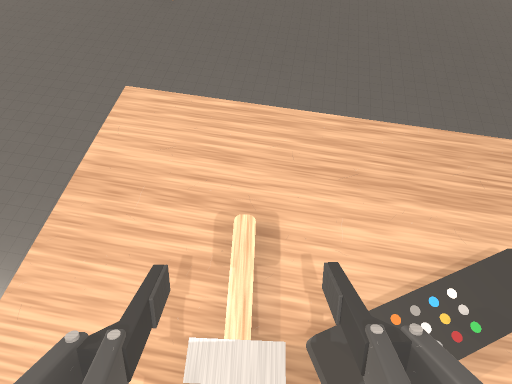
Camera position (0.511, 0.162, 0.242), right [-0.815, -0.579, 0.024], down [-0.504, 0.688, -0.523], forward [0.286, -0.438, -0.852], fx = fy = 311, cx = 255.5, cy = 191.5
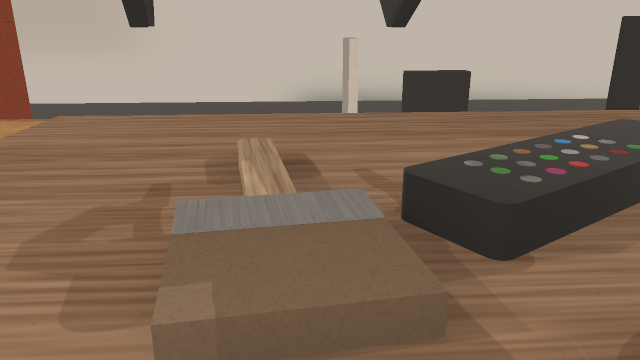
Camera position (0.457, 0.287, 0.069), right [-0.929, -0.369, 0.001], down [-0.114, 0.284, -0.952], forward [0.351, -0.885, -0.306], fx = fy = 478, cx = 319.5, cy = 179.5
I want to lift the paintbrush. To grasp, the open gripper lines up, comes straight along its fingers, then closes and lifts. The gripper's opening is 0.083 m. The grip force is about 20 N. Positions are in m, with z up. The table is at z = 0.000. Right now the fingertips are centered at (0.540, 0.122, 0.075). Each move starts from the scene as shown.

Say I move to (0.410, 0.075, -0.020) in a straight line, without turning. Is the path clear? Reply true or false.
false

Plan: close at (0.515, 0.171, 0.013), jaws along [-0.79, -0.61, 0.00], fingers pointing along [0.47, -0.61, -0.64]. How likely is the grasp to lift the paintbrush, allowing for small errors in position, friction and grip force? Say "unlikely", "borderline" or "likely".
likely

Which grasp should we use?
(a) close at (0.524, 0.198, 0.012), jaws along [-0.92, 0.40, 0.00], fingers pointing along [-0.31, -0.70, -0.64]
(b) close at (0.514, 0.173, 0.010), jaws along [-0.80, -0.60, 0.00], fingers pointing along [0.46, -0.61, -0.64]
(b)

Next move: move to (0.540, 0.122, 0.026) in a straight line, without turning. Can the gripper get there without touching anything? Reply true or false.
true

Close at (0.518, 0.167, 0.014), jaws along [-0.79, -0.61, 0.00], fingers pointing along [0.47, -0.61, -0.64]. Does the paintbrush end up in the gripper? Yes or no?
Yes
